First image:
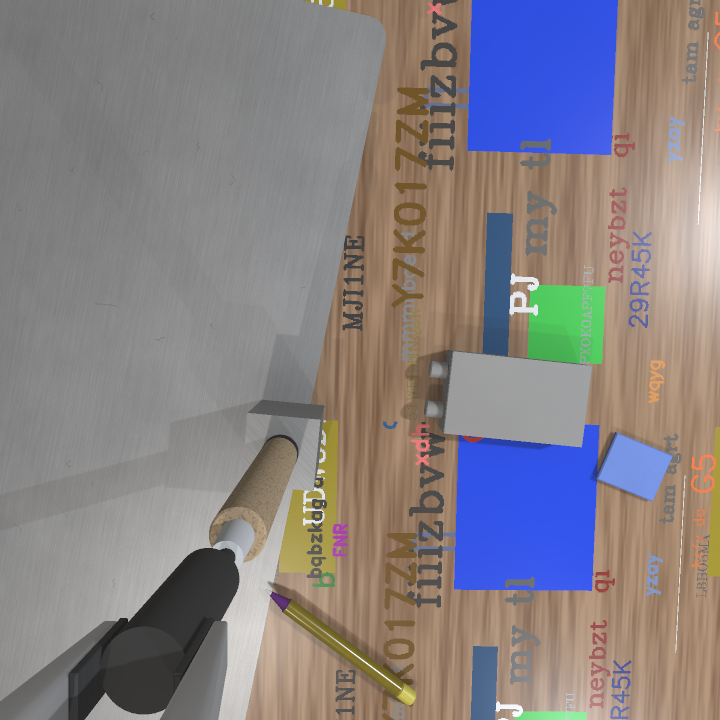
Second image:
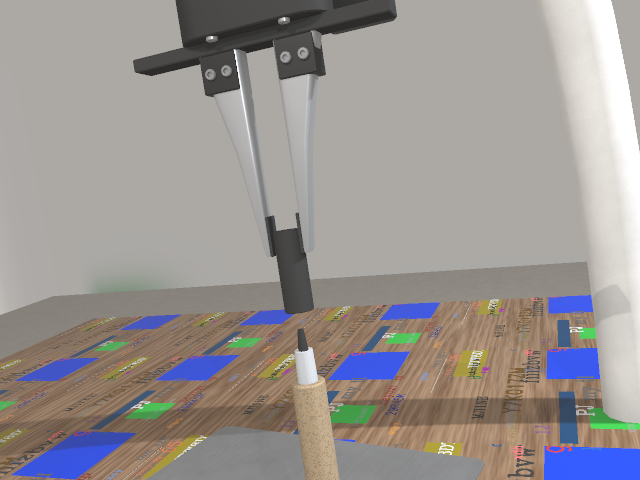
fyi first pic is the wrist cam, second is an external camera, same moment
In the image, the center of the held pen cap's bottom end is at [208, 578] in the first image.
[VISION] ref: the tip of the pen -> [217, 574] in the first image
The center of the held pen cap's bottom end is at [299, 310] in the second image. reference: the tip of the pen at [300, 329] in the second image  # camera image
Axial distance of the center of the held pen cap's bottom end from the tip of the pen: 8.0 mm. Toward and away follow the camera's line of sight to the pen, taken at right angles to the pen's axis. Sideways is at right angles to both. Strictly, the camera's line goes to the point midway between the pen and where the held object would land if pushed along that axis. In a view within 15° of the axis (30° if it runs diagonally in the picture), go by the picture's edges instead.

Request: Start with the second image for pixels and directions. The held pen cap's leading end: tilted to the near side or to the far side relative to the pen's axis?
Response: Near side
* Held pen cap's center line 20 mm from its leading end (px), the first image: [179, 620]
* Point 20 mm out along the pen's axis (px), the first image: [194, 618]
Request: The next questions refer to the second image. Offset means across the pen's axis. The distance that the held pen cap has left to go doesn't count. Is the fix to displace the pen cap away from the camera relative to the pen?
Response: No
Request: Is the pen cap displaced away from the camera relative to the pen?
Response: Yes
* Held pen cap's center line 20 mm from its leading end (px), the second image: [293, 267]
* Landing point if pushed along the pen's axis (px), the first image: [216, 563]
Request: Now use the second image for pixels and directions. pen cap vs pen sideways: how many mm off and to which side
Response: 0.9 mm, right
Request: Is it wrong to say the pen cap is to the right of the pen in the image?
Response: No
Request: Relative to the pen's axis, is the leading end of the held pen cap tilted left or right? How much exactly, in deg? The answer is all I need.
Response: Right, 0.3 degrees
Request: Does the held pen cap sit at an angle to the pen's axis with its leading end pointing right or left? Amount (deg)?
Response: Right, 0.3 degrees
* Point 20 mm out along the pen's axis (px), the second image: [294, 286]
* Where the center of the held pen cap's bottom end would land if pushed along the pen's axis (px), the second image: [302, 327]
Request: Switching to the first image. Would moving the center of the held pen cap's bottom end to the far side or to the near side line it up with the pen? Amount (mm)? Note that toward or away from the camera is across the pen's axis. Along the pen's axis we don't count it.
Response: Far side, 2.3 mm
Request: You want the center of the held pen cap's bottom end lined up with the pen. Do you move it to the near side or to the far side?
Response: Far side
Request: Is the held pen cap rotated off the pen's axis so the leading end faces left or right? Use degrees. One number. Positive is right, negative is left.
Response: +3.0
